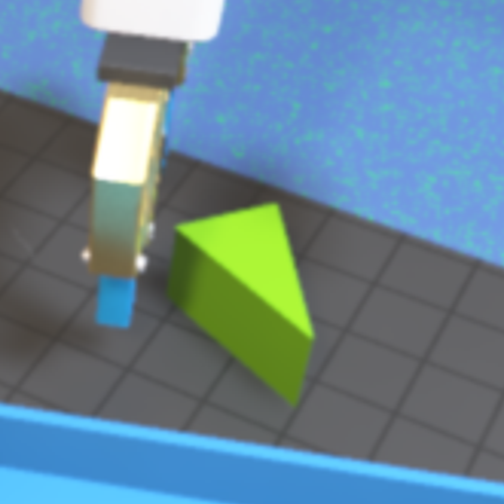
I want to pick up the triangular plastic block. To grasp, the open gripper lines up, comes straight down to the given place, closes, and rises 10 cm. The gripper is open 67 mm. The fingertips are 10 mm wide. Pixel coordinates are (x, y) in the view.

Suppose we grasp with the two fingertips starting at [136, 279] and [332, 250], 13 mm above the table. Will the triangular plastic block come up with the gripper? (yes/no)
yes
